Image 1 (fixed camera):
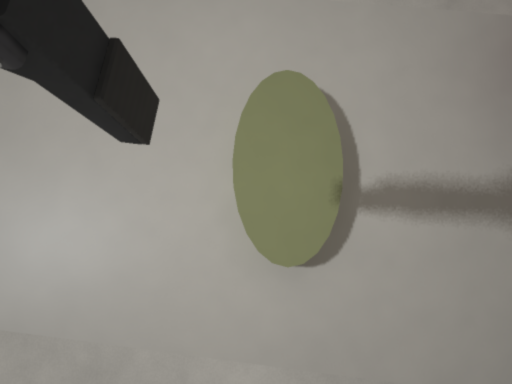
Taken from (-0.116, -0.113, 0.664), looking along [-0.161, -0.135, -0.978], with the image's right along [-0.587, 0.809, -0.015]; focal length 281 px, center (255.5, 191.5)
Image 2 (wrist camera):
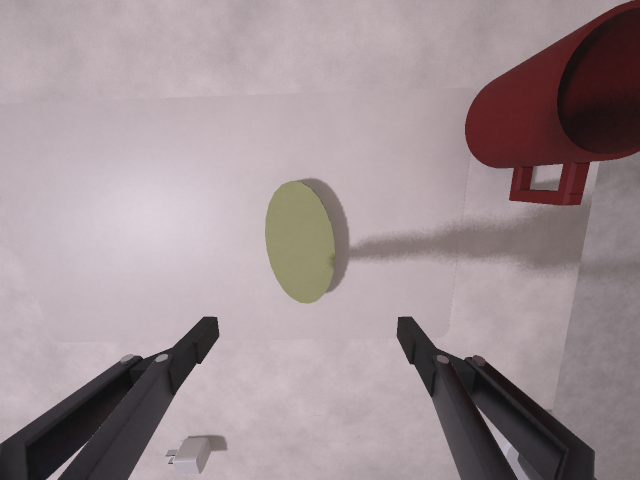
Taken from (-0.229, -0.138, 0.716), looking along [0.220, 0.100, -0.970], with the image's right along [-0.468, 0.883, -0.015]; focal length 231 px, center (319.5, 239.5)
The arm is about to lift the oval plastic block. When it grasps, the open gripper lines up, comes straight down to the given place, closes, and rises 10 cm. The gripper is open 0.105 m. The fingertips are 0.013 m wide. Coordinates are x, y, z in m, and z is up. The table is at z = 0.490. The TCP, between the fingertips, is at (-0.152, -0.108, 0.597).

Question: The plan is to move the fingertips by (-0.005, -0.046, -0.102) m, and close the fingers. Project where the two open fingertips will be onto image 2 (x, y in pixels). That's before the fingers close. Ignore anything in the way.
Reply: (223, 240) and (328, 240)

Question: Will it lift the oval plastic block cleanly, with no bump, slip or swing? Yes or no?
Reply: No
